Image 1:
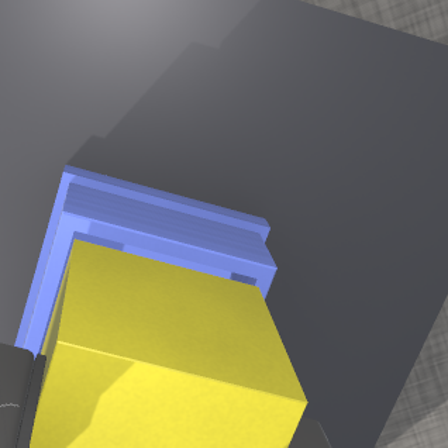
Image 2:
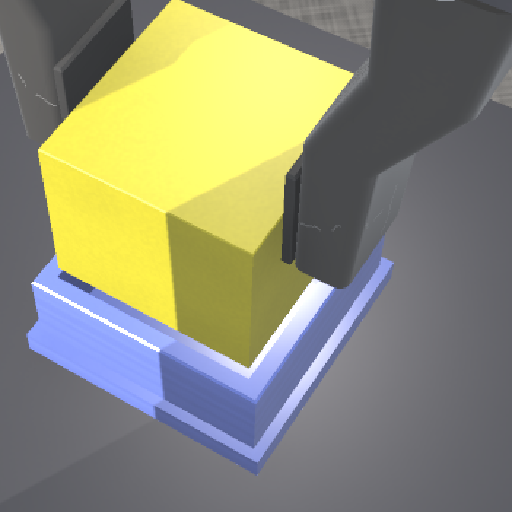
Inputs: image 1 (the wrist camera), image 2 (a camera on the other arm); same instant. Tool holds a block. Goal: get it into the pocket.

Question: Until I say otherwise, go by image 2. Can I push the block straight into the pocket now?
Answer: Yes. It's lined up and straight, so guide it straight in.
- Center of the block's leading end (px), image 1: (140, 343)
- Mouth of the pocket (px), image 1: (139, 335)
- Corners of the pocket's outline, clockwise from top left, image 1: (74, 230), (257, 278), (198, 430), (27, 389)
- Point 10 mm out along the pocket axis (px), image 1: (141, 367)
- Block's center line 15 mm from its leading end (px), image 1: (142, 395)
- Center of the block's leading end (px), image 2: (211, 239)
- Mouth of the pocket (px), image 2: (211, 247)
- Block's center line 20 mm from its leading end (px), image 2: (210, 166)
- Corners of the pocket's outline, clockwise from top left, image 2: (178, 131), (363, 217), (248, 379), (57, 277)
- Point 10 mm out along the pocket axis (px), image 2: (210, 212)
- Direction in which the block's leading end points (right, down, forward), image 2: [0.07, 0.54, 0.84]
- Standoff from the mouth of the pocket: 2.5 mm
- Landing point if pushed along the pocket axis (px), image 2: (211, 247)
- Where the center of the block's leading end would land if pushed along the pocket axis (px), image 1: (139, 335)
